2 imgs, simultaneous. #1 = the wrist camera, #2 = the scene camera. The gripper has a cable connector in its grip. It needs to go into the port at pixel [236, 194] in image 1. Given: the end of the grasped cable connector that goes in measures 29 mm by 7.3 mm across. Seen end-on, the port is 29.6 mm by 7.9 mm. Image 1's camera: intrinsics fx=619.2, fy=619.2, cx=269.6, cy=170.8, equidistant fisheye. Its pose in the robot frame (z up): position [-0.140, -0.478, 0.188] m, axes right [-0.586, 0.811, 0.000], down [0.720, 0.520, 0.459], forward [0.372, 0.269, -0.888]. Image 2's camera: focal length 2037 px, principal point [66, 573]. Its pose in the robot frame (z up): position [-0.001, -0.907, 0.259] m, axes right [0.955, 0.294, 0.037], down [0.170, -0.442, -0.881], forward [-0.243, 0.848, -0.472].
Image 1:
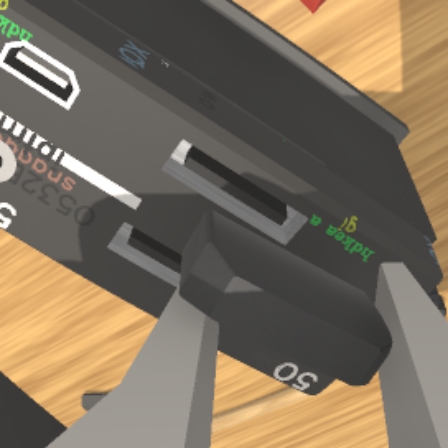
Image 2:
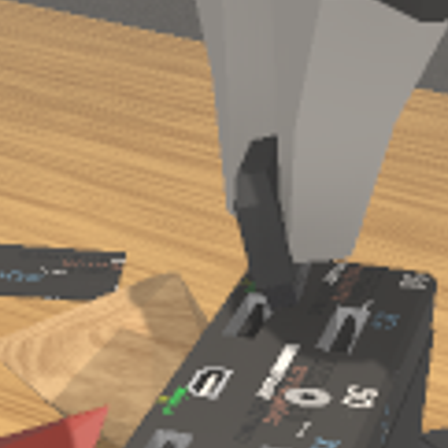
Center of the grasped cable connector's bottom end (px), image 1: [272, 263]
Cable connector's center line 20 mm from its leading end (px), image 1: [286, 300]
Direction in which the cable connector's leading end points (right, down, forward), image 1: [-0.11, -0.17, 0.98]
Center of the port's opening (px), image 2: [251, 315]
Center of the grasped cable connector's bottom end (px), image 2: [291, 284]
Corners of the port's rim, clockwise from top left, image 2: [248, 293], [280, 297], [254, 339], [221, 334]
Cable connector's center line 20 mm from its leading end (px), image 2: [272, 208]
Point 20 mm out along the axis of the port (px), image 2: [258, 236]
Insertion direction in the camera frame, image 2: [-0.04, 0.88, 0.47]
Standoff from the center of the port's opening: 4 mm
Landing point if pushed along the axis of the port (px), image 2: [289, 300]
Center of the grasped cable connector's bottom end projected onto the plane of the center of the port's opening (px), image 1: [272, 251]
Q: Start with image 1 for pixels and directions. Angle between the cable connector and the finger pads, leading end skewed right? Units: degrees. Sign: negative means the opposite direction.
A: -6
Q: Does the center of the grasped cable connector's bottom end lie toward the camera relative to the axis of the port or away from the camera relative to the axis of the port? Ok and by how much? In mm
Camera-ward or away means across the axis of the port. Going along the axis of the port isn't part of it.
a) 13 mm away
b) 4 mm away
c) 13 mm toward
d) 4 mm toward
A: a
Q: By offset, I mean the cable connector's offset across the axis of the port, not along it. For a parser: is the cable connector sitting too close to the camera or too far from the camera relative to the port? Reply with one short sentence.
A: It is too far from the camera.
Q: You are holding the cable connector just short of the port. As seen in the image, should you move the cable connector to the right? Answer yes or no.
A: No
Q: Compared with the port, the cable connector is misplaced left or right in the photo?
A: Right
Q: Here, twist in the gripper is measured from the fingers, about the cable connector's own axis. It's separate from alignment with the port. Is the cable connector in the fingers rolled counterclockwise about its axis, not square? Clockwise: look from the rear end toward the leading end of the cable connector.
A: No
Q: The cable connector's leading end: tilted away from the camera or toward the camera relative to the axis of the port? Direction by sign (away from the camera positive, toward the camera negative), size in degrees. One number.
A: +17
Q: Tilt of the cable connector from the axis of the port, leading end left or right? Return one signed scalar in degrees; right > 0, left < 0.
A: -5
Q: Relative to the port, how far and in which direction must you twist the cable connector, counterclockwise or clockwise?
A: Twist it 4° clockwise.
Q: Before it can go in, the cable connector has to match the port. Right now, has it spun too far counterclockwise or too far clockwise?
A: counterclockwise
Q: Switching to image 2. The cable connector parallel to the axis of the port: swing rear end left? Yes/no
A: No
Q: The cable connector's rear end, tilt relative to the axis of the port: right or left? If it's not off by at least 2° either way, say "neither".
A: Left
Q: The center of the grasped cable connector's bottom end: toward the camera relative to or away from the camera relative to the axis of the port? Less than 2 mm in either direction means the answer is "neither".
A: Away
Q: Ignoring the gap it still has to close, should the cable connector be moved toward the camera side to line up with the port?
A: Yes
